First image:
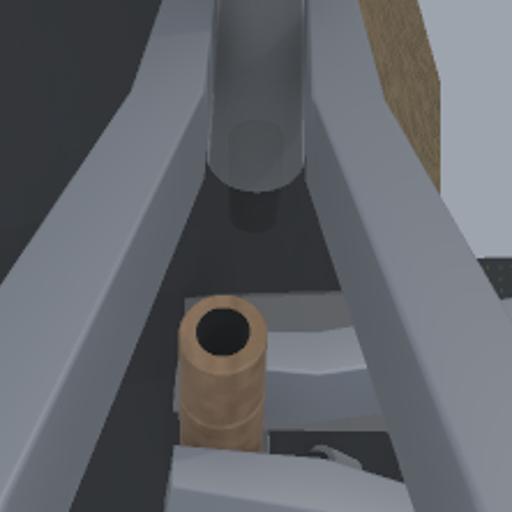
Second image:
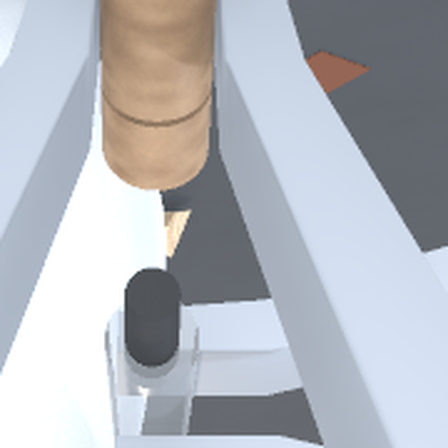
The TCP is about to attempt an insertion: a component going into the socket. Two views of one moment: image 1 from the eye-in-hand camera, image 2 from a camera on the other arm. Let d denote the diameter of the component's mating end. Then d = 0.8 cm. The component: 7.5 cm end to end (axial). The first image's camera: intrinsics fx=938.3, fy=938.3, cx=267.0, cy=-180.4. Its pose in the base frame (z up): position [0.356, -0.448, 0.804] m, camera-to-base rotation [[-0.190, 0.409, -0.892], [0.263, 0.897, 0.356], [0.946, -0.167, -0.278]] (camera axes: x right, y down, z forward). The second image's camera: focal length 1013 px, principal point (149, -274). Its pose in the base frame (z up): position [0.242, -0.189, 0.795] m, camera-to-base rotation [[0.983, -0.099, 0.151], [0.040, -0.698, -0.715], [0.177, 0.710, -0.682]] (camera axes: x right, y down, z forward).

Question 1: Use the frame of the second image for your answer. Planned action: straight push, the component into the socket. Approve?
Not yet. Shift the component 4.2 mm to the far side. Then push it straight in.
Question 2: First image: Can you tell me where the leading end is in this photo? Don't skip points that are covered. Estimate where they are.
(253, 212)
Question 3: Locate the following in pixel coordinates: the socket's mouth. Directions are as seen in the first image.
(223, 331)
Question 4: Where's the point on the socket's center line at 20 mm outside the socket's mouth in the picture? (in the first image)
(224, 238)
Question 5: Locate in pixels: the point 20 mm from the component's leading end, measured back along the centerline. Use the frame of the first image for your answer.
(257, 105)
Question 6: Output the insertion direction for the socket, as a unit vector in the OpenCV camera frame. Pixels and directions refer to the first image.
[-0.03, 0.92, 0.40]
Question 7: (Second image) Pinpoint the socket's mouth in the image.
(155, 145)
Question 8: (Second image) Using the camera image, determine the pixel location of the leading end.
(152, 292)
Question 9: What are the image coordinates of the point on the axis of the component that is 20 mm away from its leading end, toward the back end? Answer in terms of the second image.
(151, 373)
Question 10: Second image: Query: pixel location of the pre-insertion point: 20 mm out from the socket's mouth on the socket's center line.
(153, 240)
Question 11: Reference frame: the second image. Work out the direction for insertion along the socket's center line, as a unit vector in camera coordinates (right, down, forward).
[0.01, -0.88, -0.48]
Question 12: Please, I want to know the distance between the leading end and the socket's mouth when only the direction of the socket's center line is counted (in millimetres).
25.4
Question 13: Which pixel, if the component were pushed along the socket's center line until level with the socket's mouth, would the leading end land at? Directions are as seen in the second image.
(154, 173)
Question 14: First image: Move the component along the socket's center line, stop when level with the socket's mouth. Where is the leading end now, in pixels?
(249, 331)
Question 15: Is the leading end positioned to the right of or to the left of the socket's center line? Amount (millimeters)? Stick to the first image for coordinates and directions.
4.2 mm right
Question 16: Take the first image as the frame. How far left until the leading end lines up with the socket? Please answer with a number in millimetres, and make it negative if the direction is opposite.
+4.2
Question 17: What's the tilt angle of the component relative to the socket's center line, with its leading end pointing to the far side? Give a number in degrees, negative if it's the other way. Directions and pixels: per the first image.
0
